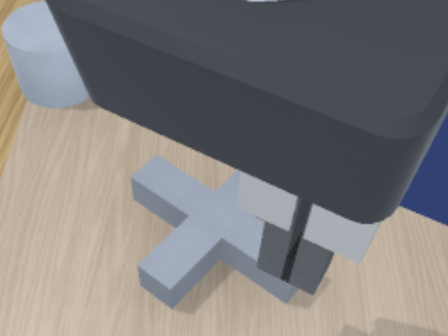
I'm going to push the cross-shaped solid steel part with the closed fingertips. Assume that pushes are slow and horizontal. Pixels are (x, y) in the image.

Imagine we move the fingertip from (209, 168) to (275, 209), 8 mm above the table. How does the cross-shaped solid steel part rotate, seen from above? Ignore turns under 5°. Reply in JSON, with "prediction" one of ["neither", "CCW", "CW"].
{"prediction": "CW"}
